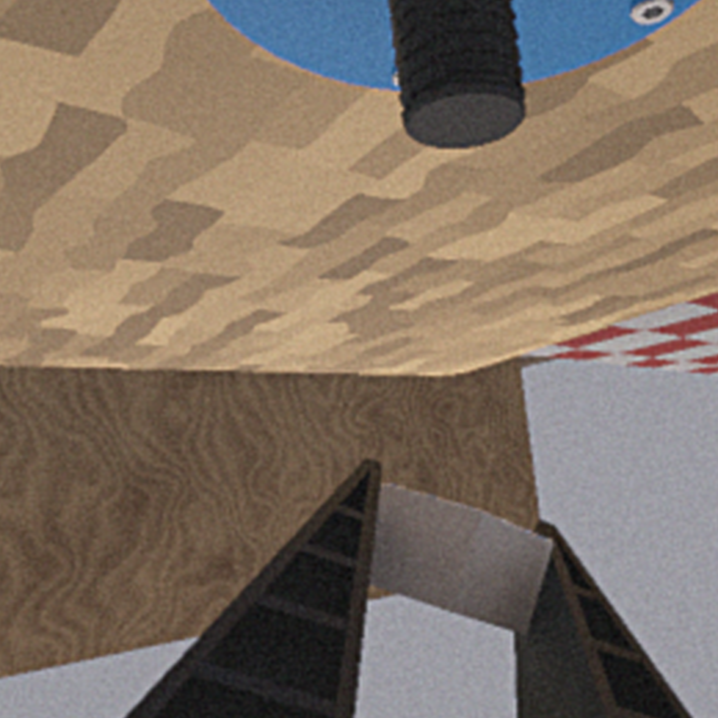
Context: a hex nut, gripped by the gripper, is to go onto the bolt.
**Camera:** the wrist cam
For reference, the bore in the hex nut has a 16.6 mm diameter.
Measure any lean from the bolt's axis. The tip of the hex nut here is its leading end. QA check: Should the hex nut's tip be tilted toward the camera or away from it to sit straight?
The tip should be tilted 6° toward the camera.
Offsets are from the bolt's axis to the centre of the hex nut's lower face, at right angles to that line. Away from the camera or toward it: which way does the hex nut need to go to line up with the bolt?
toward
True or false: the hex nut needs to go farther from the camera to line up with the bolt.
False
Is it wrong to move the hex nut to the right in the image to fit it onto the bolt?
No
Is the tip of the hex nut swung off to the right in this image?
Yes.
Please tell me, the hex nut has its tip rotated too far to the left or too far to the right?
Too far to the right.
